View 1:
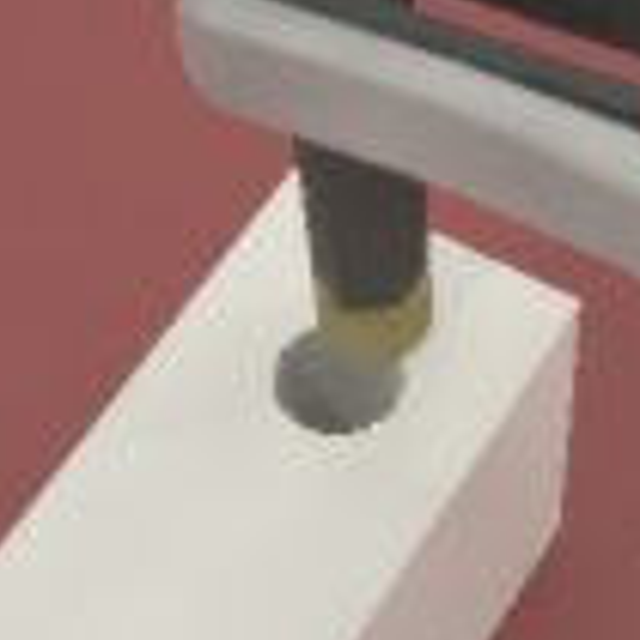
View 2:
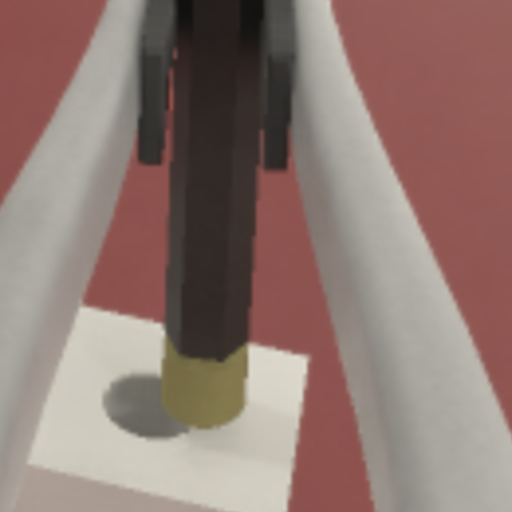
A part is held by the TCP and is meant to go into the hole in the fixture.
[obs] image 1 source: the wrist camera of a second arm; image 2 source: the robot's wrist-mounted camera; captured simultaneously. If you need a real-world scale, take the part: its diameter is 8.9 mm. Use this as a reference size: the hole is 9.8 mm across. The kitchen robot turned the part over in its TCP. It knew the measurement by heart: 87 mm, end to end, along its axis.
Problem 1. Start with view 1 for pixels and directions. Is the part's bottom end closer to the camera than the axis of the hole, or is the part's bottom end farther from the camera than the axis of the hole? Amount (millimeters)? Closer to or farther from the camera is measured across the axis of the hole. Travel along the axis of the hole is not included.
4.6 mm farther
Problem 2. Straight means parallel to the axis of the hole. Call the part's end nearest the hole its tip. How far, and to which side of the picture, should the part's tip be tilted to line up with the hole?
2.6° to the left
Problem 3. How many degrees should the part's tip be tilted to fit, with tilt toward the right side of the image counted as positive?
-2.6°
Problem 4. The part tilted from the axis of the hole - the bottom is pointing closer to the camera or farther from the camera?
farther
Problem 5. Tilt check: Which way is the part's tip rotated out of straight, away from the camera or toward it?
The tip is rotated 5.8° away from the camera.
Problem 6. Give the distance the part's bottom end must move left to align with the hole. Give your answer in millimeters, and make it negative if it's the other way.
2.9
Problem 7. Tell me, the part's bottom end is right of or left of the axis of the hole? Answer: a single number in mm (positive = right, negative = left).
2.9
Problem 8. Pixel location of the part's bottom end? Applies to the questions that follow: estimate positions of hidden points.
(376, 318)
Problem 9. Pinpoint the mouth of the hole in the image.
(339, 378)
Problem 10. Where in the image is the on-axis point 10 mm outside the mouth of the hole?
(337, 305)
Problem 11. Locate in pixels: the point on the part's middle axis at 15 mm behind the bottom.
(366, 223)
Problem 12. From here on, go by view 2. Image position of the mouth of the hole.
(151, 404)
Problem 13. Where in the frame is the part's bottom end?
(203, 406)
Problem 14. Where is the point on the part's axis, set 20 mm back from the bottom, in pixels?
(210, 241)
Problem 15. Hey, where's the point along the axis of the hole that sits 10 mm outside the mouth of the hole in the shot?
(164, 324)
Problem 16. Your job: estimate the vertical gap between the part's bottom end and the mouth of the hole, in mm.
1.3
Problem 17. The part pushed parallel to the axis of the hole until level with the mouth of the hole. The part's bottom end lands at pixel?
(201, 416)
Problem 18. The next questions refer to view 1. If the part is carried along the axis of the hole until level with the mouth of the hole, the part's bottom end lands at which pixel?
(376, 327)
